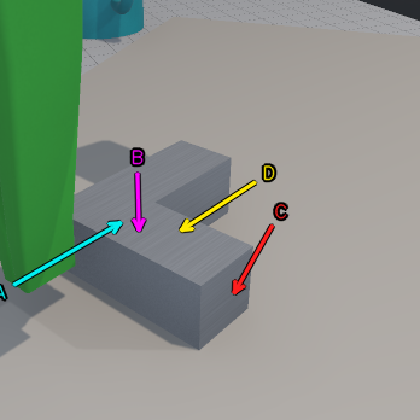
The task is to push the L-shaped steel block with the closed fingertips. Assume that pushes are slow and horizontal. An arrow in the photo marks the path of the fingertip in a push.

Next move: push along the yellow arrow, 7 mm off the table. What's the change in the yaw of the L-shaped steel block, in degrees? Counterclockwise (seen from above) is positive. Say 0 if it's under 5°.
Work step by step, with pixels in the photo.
The push goes from [254, 182] to [181, 230].
In the photo, it goes mostly left.
The center of mass is at [156, 230]. Projected to the push's height, it's at [157, 245].
The push's line passes through the center of mass.
Pushing left, through the center of mass, slides it with almost no turn.
Answer: 0
